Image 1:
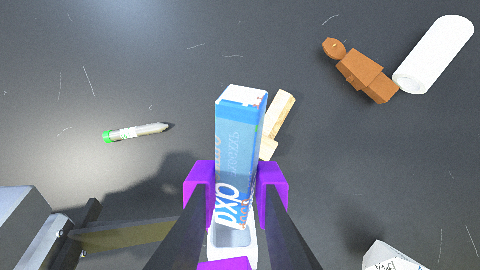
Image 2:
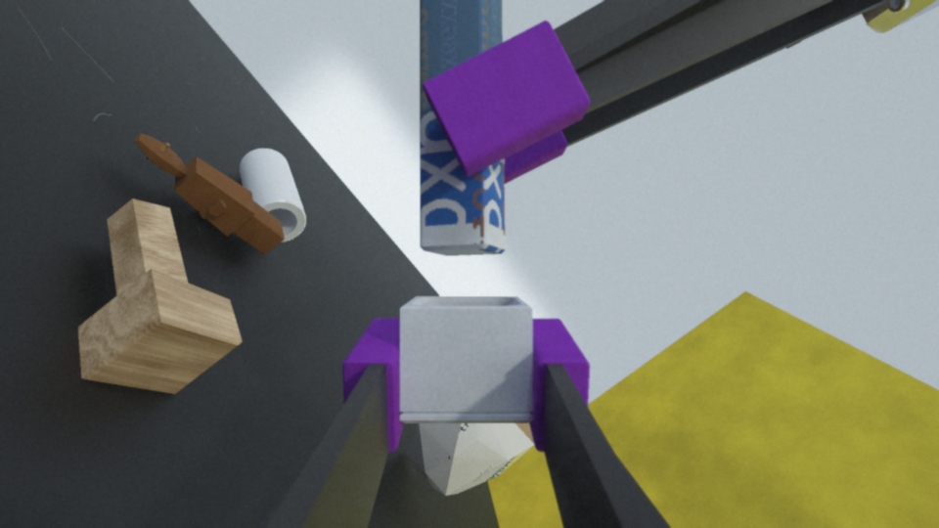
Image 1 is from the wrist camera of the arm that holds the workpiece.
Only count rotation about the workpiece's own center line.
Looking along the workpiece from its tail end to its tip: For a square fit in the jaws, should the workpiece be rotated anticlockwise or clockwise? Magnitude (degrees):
16° anticlockwise
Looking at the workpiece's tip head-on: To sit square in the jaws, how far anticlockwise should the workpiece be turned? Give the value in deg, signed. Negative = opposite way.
-16
